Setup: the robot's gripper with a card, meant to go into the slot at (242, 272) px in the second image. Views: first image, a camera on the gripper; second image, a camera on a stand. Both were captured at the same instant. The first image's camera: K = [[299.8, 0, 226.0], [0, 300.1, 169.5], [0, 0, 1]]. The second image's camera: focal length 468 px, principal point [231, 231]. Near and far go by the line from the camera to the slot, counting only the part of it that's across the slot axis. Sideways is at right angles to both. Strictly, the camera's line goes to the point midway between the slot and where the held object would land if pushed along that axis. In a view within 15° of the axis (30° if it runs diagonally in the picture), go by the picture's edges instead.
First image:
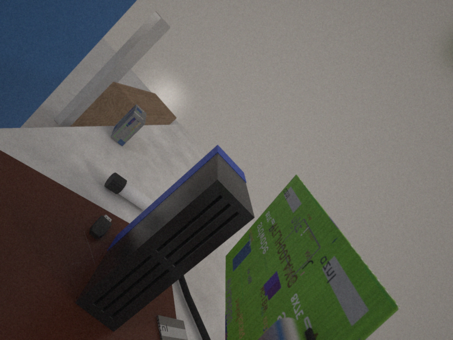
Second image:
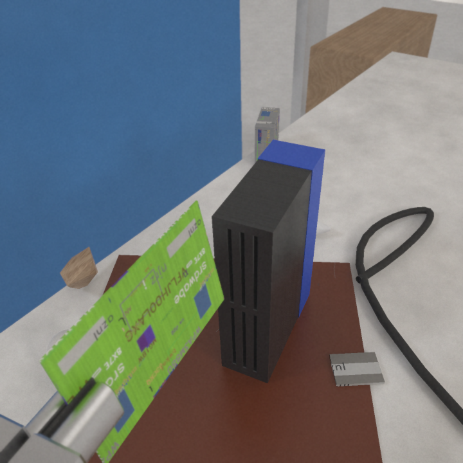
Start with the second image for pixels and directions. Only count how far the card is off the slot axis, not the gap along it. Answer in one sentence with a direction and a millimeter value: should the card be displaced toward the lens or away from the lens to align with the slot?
It should be displaced 40.3 mm away from the lens.
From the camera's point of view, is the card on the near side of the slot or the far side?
The near side.
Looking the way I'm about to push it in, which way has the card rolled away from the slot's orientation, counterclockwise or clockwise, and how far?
Counterclockwise, 10.6°.
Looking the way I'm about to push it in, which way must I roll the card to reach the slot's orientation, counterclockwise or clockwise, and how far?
Clockwise, 10.6°.
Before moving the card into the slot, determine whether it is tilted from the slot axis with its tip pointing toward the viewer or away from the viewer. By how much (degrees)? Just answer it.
1.0 degrees toward
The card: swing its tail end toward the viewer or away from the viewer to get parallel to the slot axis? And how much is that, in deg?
1.0 degrees toward
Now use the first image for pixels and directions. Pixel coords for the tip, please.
[260, 217]
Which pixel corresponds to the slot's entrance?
[196, 232]
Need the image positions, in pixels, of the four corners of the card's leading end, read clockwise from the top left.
[294, 176], [295, 177], [228, 254], [227, 254]
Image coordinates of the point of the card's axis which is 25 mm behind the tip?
[266, 243]
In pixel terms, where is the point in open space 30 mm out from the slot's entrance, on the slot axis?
[192, 261]
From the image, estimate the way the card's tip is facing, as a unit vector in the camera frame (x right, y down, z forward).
[0.00, -0.28, 0.96]
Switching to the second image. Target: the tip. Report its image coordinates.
[211, 252]
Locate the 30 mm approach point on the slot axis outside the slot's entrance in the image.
[218, 310]
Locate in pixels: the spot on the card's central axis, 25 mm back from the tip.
[180, 290]
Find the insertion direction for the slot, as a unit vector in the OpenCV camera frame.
[0.42, -0.58, 0.70]
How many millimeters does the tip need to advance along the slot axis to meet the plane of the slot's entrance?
36.0 mm
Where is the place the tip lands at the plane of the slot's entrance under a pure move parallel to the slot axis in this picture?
[244, 208]
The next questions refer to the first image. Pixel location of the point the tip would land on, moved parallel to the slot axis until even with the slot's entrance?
[252, 189]
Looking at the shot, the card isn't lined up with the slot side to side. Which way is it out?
Right
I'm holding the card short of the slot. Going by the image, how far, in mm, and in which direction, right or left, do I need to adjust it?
34.8 mm, left
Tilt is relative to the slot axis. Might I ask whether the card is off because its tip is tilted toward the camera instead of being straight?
No
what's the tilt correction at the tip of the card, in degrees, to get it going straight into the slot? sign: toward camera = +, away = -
+1.8°
